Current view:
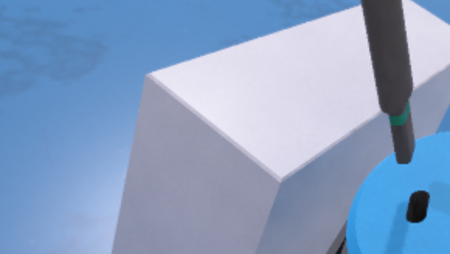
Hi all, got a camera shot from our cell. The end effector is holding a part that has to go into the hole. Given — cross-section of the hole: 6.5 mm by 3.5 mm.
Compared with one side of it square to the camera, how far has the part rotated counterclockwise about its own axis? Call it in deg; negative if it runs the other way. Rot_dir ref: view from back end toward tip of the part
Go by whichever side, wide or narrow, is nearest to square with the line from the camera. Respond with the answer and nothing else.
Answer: -18
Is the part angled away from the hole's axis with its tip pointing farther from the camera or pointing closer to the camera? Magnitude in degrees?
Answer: 7° closer
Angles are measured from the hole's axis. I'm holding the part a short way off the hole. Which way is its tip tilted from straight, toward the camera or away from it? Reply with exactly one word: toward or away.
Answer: toward
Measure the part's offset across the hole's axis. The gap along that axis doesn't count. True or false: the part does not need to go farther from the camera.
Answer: True
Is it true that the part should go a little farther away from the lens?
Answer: No
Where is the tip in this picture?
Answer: (406, 153)
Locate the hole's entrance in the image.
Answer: (418, 206)
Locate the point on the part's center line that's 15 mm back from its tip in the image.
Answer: (395, 85)
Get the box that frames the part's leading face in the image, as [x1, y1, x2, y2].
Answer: [396, 143, 415, 164]
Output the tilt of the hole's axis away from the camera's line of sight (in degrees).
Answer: 37
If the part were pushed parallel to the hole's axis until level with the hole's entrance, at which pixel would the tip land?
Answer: (410, 180)
